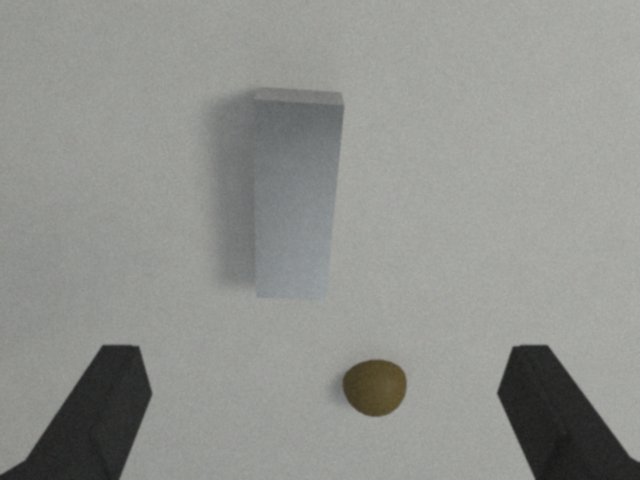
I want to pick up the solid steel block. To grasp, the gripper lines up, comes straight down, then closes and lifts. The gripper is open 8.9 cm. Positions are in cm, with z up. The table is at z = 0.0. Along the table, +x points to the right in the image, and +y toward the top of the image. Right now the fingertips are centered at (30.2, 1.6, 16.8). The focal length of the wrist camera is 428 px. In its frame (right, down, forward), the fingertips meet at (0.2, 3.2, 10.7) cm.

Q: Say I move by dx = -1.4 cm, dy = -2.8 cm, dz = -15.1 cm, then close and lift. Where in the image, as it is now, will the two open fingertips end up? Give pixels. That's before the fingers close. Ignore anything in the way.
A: (219, 203) and (371, 204)

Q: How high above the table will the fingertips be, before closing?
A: 1.7 cm

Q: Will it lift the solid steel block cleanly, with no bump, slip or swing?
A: Yes

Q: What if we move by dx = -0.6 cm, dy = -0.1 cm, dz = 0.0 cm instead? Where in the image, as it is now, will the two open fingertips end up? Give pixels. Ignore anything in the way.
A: (124, 372) and (480, 372)

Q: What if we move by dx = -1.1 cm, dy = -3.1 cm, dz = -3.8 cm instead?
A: (169, 348) and (415, 348)

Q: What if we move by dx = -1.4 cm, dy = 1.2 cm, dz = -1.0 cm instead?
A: (92, 305) and (443, 306)

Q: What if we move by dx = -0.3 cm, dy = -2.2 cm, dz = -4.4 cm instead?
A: (190, 318) and (435, 318)
